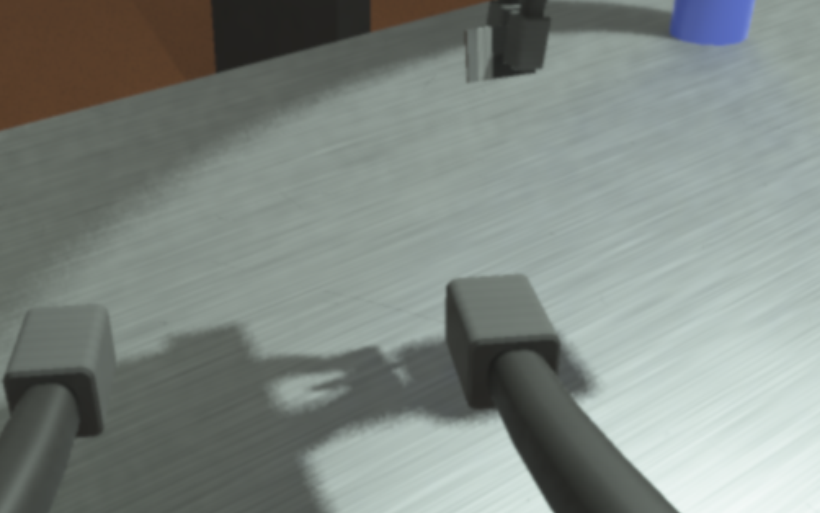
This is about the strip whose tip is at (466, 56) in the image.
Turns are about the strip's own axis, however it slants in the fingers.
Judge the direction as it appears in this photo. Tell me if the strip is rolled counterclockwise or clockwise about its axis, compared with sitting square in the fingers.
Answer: Counterclockwise
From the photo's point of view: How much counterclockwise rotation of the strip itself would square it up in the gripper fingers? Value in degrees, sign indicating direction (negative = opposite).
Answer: -15
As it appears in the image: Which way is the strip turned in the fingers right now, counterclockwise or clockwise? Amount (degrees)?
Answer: 15° counterclockwise
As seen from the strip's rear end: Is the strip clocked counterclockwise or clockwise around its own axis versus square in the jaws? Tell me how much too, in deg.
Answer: 15° clockwise
